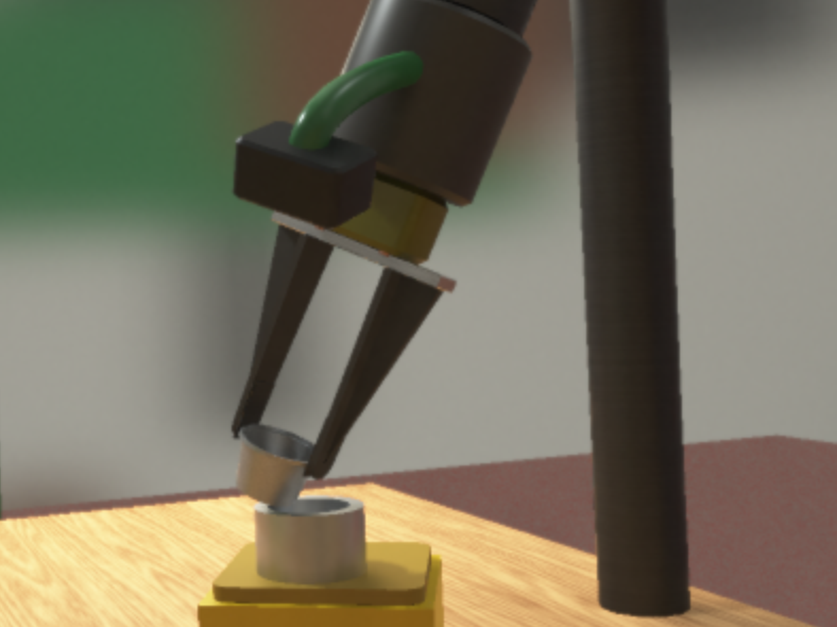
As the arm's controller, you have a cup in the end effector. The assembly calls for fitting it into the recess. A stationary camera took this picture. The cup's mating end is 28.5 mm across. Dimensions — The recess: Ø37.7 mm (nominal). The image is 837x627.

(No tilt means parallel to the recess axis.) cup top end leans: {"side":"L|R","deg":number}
{"side":"R","deg":19}
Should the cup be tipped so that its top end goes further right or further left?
left
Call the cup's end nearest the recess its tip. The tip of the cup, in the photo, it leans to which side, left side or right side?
left
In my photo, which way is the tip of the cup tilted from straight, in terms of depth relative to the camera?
Away from the camera
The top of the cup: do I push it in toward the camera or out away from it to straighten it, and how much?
Out away from the camera, 12 degrees
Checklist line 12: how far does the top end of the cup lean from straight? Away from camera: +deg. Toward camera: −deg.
-12°
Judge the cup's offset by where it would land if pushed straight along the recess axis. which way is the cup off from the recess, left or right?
left
